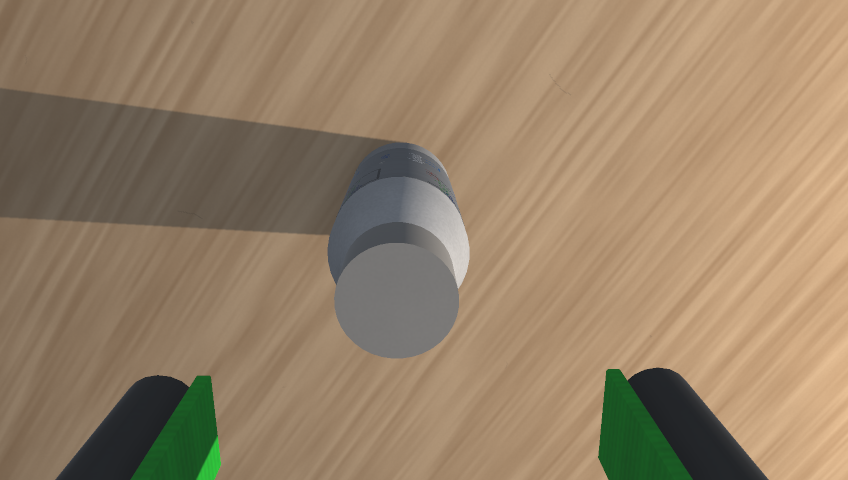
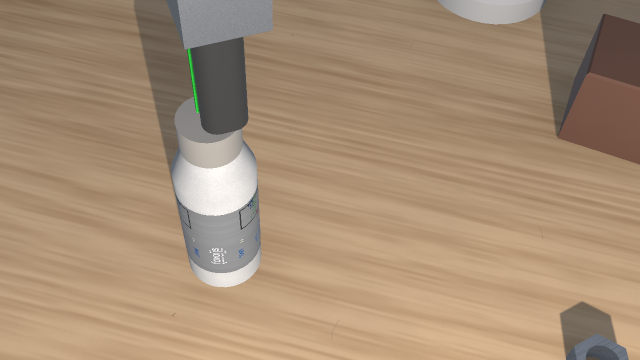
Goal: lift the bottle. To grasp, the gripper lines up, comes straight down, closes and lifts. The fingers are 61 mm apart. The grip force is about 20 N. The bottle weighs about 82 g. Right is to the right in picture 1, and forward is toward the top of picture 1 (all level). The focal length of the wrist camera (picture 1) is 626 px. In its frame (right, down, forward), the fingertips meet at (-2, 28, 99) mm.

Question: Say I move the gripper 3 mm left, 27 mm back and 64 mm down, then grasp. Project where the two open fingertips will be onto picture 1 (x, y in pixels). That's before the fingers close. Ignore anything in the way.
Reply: (284, 371) and (511, 368)

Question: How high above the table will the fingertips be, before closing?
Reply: 91 mm

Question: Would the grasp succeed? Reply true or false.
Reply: false

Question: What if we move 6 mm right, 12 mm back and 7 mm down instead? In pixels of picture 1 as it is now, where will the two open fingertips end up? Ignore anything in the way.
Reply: (268, 457) and (617, 451)

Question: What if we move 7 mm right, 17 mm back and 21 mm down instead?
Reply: (293, 431) and (598, 426)
